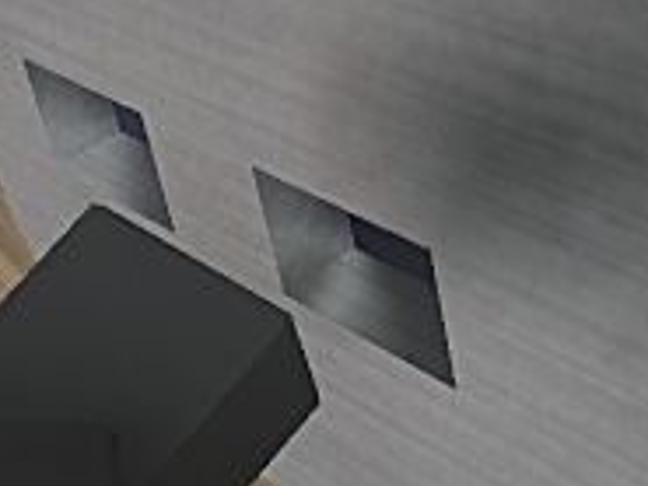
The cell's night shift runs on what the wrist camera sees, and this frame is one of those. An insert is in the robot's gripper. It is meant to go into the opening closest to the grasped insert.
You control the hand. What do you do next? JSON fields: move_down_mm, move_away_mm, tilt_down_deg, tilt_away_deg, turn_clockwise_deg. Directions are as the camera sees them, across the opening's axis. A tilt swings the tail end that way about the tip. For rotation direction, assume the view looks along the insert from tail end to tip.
{"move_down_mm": 3.2, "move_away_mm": -0.3, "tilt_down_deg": -15, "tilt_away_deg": -5, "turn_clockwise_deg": -15}
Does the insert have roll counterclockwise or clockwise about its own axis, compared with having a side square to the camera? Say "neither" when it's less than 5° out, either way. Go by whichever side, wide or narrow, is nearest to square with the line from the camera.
Counterclockwise
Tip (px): [209, 297]
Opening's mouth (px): [350, 273]
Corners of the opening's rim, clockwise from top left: [251, 165], [430, 249], [457, 390], [283, 294]
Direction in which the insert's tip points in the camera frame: [0.67, -0.71, 0.22]
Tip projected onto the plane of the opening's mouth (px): [318, 229]
